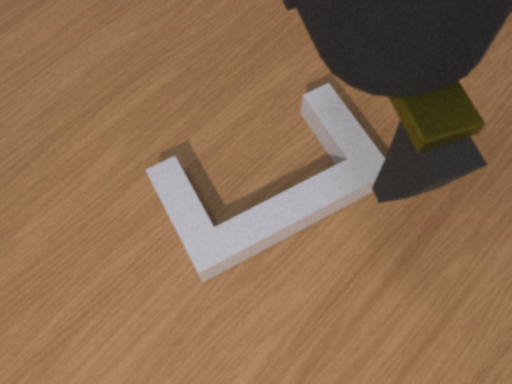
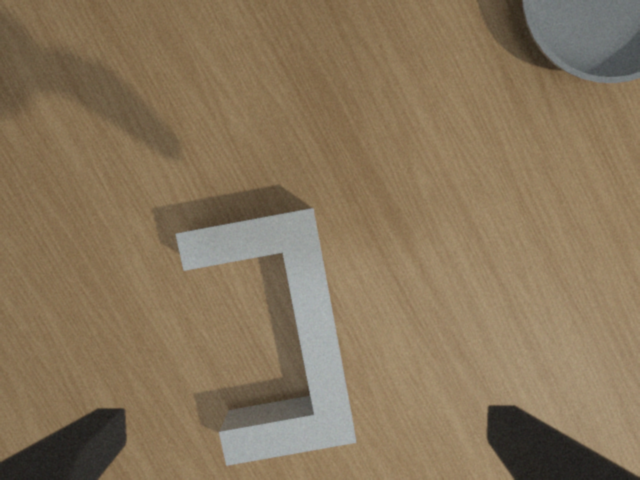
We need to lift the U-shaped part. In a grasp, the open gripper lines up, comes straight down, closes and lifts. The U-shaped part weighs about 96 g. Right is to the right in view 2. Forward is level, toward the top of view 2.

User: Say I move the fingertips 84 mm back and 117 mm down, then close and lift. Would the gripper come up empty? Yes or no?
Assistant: Yes
